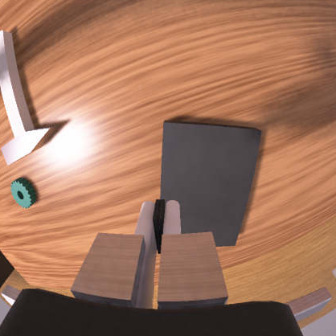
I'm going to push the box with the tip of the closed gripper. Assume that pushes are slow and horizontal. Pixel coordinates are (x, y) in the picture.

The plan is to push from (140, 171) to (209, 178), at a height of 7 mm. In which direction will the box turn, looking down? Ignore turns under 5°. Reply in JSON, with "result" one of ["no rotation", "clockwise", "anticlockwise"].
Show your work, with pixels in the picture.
In the picture, it goes mostly right.
The center of mass is at (205, 192).
The push's line passes above the center of mass.
Pushing right, above the center of mass, turns it clockwise.
Answer: {"result": "clockwise"}
